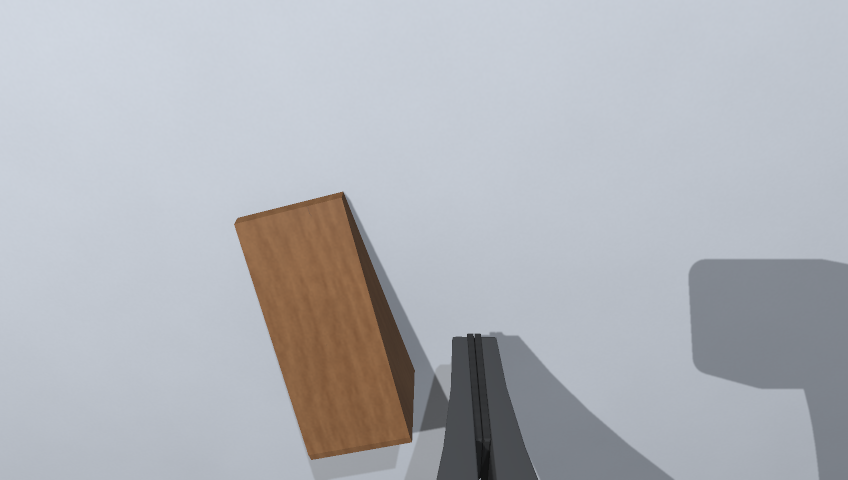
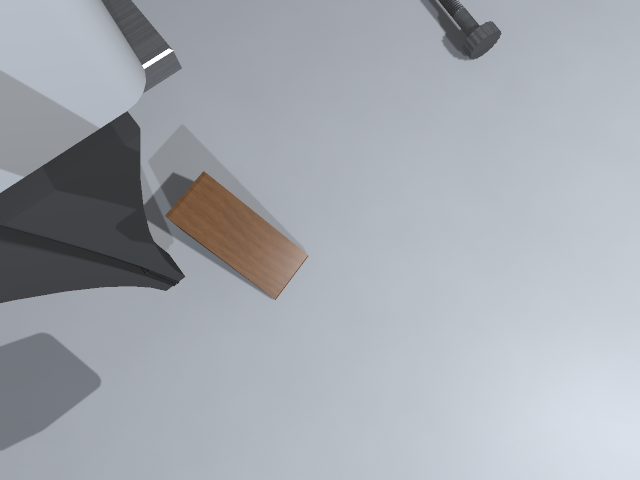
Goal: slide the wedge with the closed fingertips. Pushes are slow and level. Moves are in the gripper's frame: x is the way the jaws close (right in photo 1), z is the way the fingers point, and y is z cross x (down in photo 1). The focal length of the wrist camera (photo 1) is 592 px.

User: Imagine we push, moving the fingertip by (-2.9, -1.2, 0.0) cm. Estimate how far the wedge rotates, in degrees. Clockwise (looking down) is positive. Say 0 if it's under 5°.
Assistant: -22
